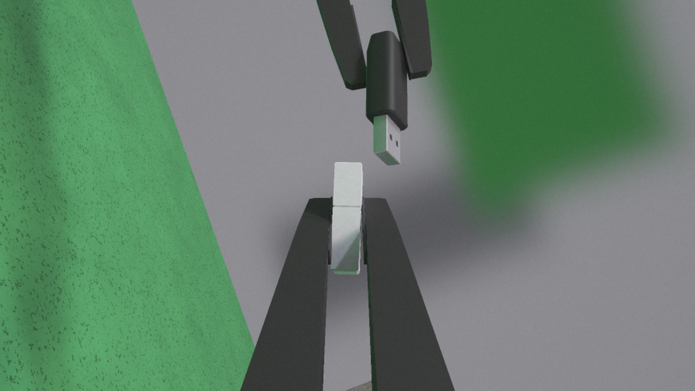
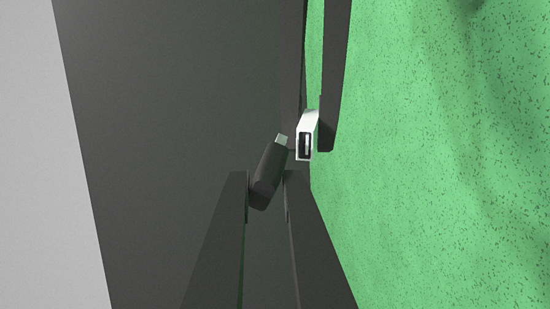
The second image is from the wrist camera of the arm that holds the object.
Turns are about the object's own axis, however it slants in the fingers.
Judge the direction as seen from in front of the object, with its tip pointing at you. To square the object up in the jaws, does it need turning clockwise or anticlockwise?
clockwise
